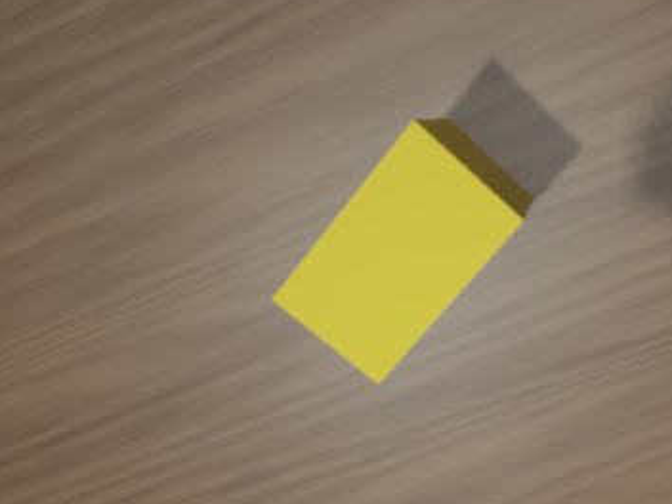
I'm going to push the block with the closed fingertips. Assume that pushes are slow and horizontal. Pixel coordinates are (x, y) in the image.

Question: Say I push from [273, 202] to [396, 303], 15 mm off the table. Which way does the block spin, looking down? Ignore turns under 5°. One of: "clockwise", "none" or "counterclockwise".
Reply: counterclockwise
